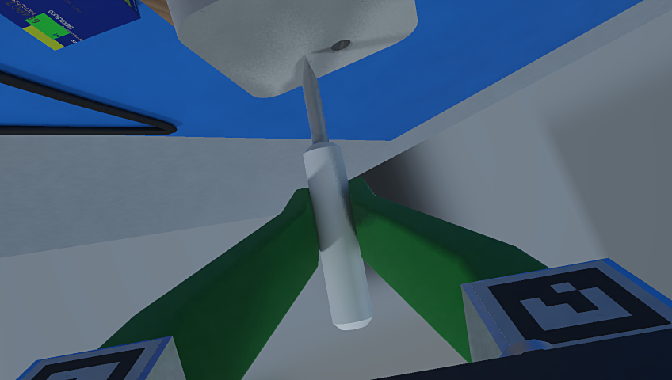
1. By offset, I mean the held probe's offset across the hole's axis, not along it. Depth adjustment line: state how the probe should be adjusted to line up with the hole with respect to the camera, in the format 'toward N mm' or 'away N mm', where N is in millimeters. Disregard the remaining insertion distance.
away 4 mm
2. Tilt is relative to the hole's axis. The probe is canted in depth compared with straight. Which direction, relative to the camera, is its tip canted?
Toward the camera
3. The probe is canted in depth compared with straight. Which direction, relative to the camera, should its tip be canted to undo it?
Away from the camera
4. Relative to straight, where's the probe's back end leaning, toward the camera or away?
It's leaning away from the camera.
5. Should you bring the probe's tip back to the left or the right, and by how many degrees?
The left, 9°
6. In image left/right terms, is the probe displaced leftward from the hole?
Yes
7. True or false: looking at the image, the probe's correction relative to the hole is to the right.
True
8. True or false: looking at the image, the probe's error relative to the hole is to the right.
False
